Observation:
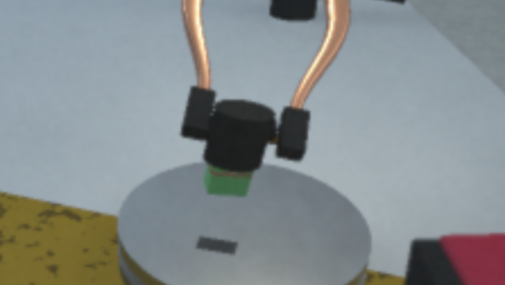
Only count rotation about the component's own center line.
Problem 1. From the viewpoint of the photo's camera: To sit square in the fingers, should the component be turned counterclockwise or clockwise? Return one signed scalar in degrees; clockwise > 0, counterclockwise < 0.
17
